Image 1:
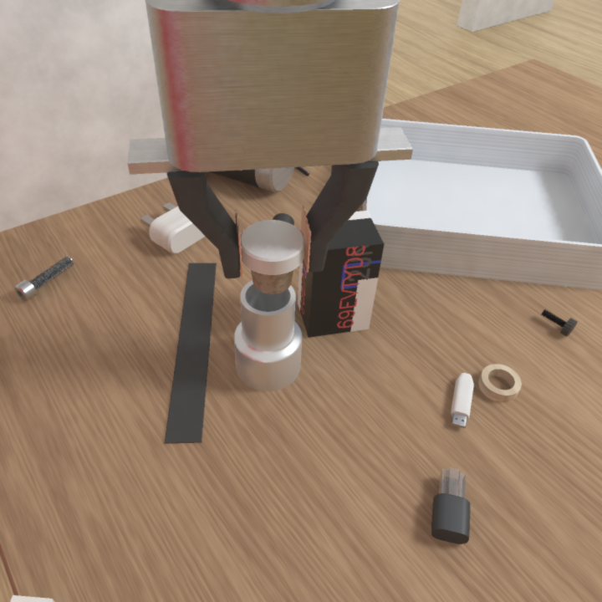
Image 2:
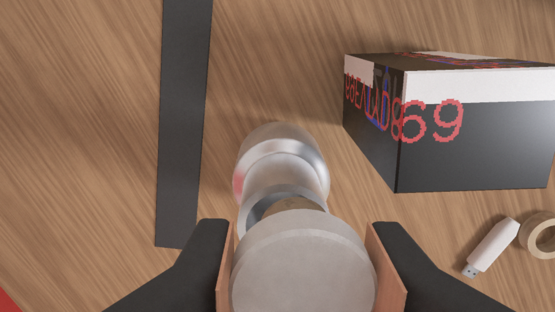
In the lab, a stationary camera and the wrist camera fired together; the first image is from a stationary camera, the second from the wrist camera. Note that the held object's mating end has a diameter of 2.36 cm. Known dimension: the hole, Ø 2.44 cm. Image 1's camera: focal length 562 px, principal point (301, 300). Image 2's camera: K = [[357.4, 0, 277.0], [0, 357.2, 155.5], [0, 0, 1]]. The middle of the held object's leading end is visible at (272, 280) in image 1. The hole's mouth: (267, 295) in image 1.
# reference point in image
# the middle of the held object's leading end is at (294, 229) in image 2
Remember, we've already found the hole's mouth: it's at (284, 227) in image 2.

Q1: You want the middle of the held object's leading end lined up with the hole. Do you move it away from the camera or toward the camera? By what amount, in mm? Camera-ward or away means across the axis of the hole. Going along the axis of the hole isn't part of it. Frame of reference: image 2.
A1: Away, 3 mm

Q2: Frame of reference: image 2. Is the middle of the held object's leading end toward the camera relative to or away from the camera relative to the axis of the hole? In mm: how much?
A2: Toward, 3 mm
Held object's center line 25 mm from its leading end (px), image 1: (272, 244)
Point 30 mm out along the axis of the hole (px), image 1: (267, 252)
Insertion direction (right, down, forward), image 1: [-0.04, 0.71, 0.70]
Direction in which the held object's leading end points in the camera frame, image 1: [-0.04, 0.71, 0.70]
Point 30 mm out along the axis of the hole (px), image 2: (288, 292)
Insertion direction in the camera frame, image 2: [-0.02, -0.33, 0.95]
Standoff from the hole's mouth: 7 mm
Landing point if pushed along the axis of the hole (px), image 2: (293, 216)
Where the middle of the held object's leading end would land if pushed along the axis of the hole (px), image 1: (272, 290)

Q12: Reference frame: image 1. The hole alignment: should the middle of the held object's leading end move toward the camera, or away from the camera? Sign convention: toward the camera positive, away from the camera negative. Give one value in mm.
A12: 4

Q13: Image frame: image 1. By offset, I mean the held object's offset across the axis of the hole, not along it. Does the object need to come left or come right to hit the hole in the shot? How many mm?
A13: Left, 2 mm

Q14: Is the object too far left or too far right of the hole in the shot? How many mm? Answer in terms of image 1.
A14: Right, 2 mm
